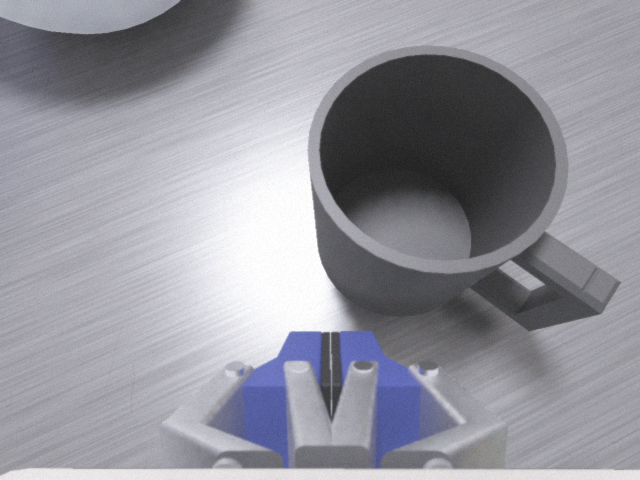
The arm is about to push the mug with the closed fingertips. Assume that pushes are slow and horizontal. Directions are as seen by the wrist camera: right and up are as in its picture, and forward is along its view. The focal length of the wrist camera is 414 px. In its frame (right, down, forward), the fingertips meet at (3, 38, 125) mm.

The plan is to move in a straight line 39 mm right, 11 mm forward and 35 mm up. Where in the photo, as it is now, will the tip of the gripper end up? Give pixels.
(450, 249)

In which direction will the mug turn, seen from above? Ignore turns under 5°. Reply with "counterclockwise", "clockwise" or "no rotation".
counterclockwise

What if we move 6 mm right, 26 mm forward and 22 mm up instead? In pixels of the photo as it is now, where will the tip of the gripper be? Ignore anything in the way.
(345, 285)

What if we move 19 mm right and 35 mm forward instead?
(377, 339)
